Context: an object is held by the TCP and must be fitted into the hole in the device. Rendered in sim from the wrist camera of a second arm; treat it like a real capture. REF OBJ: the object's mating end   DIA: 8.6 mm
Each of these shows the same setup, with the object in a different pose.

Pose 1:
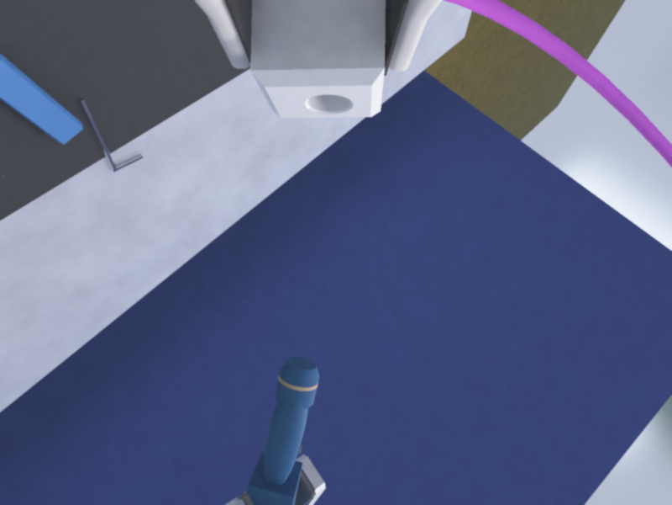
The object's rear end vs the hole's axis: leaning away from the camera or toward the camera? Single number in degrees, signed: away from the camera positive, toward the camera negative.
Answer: 11
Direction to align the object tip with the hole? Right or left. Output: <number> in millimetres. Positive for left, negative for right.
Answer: -4.6
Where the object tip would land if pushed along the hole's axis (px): [306, 118]
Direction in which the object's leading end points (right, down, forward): [0.22, -0.97, -0.14]

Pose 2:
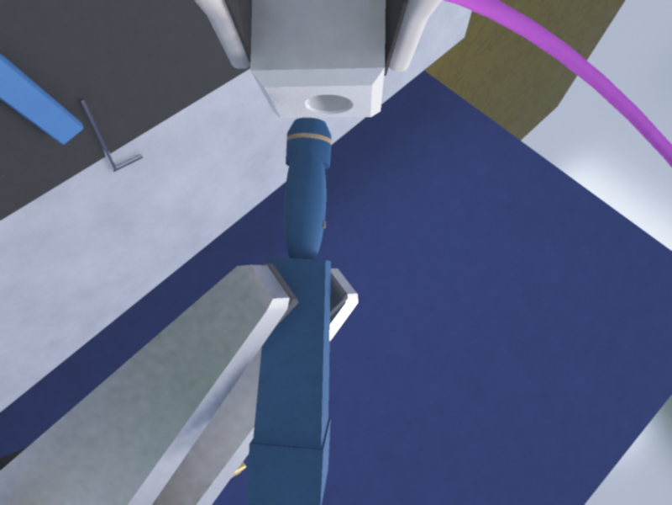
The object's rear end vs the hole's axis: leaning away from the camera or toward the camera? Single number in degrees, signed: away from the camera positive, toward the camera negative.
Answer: 1
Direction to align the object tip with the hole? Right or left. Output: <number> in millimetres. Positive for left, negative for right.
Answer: -3.7
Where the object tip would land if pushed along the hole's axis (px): [310, 98]
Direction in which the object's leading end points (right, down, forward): [0.05, -1.00, 0.03]

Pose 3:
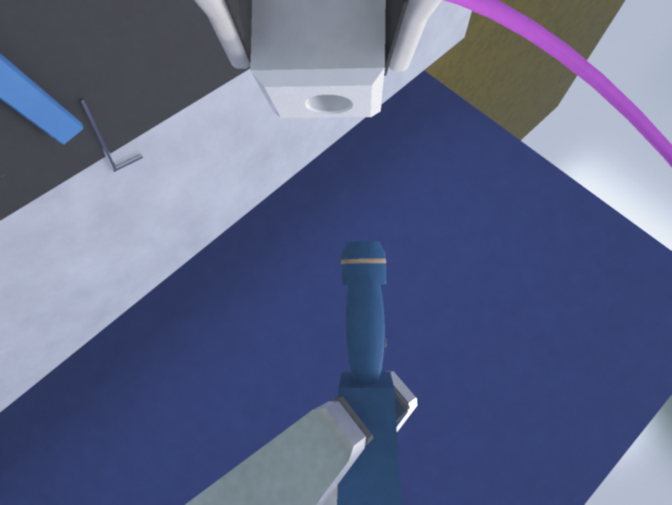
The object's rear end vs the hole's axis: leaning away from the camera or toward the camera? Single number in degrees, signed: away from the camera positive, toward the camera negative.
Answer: 1
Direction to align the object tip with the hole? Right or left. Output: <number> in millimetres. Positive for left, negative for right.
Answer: 7.1
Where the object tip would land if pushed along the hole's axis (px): [364, 102]
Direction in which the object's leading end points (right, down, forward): [-0.02, -1.00, 0.03]

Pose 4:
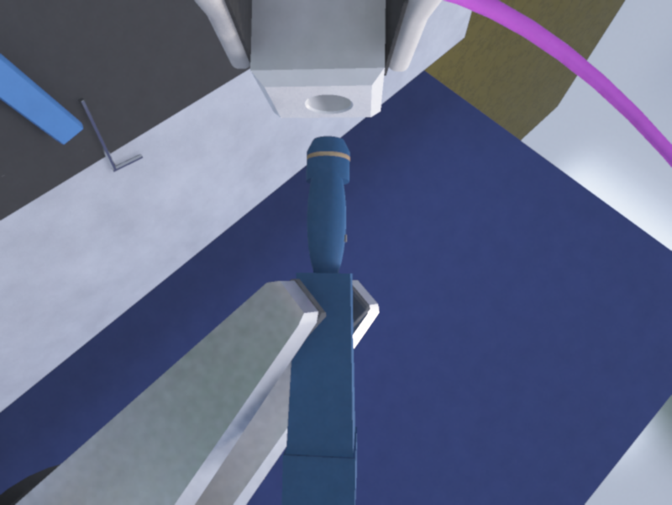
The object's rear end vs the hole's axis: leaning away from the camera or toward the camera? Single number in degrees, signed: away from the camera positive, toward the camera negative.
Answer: 0
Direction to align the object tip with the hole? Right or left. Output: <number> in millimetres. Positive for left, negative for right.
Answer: 0.0
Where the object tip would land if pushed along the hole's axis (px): [329, 104]
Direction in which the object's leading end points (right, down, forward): [0.02, -1.00, 0.04]
